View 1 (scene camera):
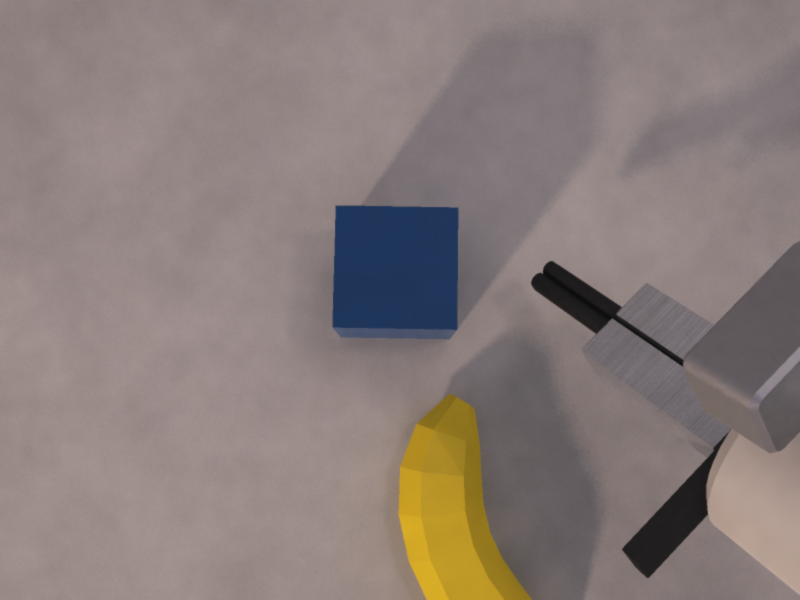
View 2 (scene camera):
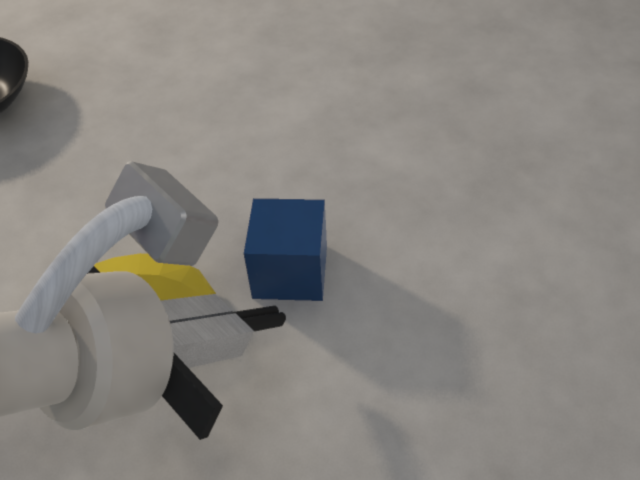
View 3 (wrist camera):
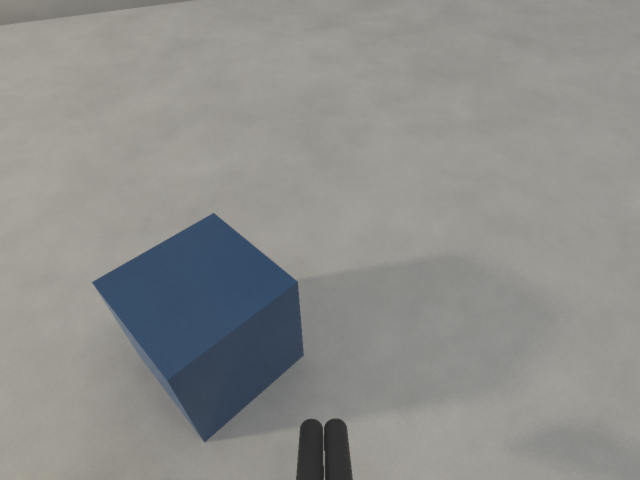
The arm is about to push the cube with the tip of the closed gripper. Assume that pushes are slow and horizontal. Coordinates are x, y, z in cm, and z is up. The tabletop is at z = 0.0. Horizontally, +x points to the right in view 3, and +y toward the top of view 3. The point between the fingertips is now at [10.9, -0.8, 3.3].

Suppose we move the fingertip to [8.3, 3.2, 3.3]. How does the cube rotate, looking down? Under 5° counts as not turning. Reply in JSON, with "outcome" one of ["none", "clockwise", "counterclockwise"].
{"outcome": "counterclockwise"}

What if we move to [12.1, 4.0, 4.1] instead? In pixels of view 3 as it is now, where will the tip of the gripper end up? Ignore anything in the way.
[355, 283]

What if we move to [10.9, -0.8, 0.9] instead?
[324, 460]

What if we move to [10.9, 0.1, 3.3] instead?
[323, 399]

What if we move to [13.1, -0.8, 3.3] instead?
[399, 433]

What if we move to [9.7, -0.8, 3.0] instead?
[282, 437]

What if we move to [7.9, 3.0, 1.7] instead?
[243, 343]
